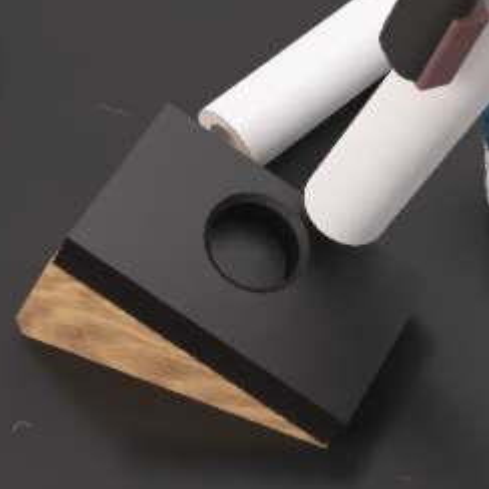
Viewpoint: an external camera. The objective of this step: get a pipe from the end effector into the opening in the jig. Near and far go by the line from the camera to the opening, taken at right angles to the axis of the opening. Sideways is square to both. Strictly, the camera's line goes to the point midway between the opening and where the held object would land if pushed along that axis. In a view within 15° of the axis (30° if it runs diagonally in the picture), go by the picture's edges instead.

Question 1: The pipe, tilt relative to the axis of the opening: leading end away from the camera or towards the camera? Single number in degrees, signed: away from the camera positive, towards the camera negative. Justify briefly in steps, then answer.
If it were straight, the pipe would be seen about 33° from end-on
It's seen about 40° from end-on
Its tail end leans 40 - 33 = 7° away from the camera, so its leading end points towards the camera
Final answer: -7

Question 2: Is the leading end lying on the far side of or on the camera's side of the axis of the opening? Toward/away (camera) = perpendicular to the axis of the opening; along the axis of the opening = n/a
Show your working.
Leading end at (345, 206), opening at (257, 242)
Gap along the axis ≈ 10.4 mm
Pushed straight in, it lands at (331, 222)
Its miss has a component of 61.6 px away from the camera
Scale that way ≈ 3.4 px/mm
Offset = 61.6 / 3.4 = 18.1 mm
Final answer: Far side

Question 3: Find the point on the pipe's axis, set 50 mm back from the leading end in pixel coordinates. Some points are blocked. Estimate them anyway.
(430, 98)

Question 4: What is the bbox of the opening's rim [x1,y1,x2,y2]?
[211, 199, 301, 285]

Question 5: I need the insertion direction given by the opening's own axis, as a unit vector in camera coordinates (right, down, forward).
[-0.43, 0.45, 0.78]

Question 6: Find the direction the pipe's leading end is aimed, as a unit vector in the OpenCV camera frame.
[-0.47, 0.54, 0.70]

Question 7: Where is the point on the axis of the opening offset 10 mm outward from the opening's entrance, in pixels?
(270, 225)
